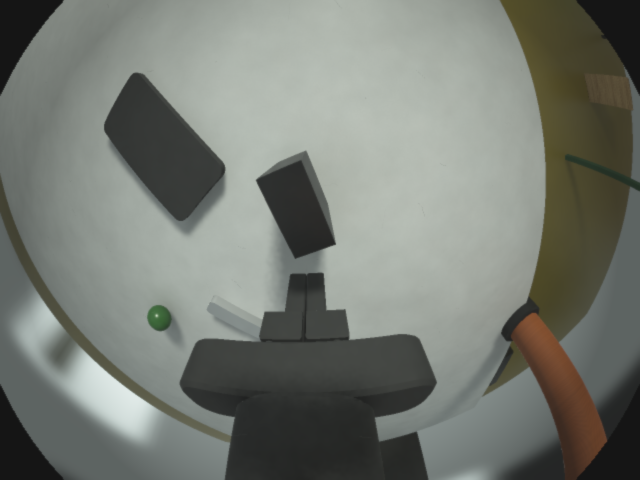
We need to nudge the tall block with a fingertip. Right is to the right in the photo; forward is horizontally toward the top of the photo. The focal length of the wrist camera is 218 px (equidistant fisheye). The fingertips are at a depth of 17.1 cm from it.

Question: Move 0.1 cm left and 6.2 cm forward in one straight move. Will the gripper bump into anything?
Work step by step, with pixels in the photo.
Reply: Path of the gripper's tip: (307, 283) to (303, 208)
Height above the table: 2.7 cm to 2.7 cm
After 3.9 cm, a finger hits the tall block at (299, 227).
Answer: Yes
